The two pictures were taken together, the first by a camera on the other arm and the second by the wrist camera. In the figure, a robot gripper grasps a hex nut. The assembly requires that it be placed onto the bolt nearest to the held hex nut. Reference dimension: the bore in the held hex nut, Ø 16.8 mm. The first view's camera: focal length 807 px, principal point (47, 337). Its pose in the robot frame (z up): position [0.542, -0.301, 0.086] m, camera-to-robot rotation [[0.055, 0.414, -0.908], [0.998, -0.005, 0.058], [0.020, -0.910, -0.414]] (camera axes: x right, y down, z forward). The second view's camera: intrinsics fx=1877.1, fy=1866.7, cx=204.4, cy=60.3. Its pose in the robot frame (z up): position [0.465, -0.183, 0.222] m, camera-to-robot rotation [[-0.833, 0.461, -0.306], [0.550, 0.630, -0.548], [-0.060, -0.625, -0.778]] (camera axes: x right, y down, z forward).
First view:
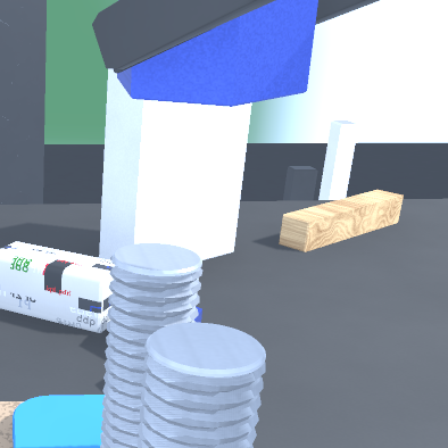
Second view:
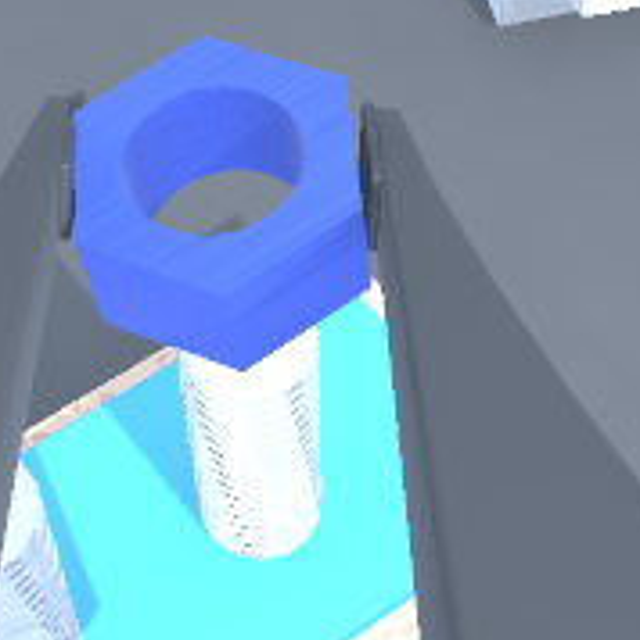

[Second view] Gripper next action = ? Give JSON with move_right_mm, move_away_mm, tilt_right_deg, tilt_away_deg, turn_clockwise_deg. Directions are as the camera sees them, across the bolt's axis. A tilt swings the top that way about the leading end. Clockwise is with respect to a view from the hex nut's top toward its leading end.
{"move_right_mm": 0.7, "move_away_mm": 6.0, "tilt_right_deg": 4, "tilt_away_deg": -1, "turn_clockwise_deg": 0}
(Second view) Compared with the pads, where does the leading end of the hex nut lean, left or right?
Right
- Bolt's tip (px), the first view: (157, 256)
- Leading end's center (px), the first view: (207, 86)
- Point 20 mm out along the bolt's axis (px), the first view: (166, 137)
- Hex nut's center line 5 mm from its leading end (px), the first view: (209, 51)
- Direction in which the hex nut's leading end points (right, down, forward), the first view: [0.02, 0.88, 0.47]
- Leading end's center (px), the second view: (231, 240)
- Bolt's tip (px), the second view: (246, 335)
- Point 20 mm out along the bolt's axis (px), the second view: (238, 236)
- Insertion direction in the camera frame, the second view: [0.06, 0.63, 0.78]
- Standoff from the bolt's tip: 0.0284 m
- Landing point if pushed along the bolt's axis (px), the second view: (244, 384)
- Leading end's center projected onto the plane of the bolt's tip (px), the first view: (189, 263)
